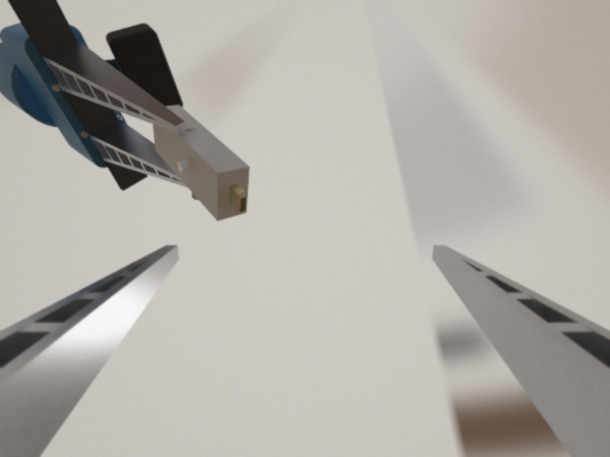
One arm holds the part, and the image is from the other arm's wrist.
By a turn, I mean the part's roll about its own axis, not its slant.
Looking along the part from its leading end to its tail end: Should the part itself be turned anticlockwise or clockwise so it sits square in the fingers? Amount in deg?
17° anticlockwise
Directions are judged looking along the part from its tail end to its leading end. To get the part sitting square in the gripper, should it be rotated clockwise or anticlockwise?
Clockwise
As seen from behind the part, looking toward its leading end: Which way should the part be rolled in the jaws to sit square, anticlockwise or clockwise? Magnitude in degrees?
17° clockwise
